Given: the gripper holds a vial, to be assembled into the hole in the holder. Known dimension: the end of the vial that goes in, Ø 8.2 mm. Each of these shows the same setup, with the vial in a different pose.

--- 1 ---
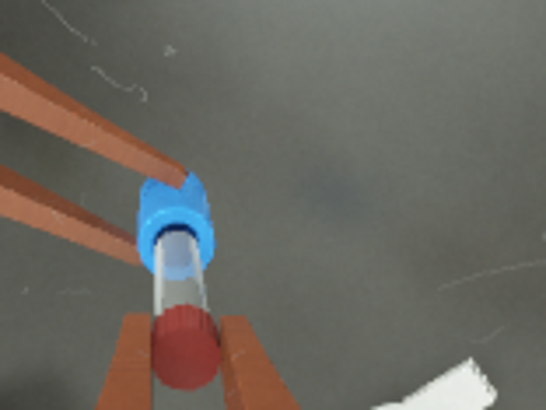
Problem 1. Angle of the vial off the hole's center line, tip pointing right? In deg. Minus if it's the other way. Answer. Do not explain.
0

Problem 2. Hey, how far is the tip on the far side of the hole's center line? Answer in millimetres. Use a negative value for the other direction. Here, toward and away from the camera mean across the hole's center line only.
0.0

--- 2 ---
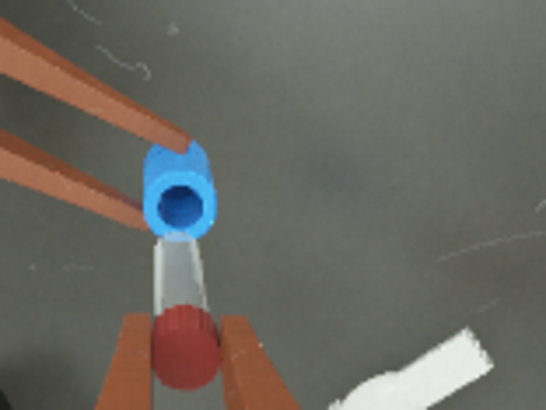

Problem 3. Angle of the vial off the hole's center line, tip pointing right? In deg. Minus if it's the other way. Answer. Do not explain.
0

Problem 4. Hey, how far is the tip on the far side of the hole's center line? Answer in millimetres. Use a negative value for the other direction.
4.8

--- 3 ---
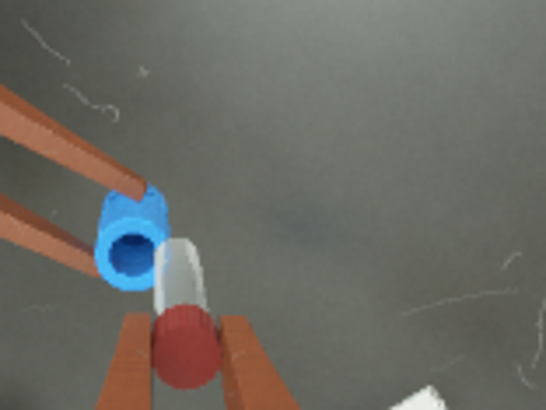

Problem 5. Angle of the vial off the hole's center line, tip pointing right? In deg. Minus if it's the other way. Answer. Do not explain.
0

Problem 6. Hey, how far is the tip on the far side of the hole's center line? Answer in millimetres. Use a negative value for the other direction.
-0.4
